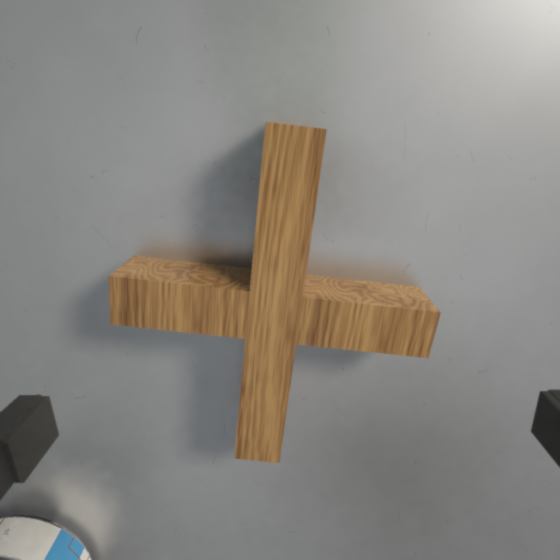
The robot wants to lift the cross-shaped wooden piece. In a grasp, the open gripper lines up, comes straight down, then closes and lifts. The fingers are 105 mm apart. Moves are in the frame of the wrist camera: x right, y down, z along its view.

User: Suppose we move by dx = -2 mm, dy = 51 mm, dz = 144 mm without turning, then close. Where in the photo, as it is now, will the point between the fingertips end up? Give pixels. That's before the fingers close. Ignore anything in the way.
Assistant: [280, 421]

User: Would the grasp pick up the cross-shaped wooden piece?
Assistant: Yes.

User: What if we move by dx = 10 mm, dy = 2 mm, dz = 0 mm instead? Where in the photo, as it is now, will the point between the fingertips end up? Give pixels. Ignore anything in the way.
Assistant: [336, 424]

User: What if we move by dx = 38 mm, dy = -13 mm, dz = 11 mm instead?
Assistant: [446, 344]

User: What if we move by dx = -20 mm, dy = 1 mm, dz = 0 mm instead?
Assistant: [201, 417]

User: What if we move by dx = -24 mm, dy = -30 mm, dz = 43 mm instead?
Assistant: [213, 278]

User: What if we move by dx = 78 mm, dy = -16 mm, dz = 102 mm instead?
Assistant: [453, 307]

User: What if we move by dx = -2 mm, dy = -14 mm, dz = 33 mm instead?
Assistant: [280, 329]

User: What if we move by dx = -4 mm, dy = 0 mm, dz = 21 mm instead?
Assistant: [275, 388]
